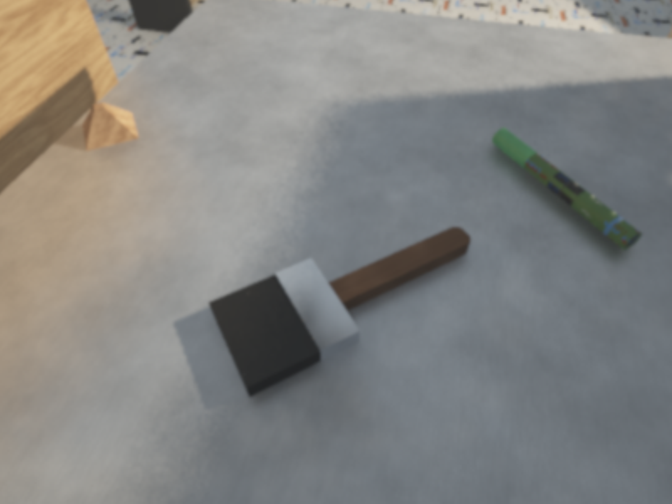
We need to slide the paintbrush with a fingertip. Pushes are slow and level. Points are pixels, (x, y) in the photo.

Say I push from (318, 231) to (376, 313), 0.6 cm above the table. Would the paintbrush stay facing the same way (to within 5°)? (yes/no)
no
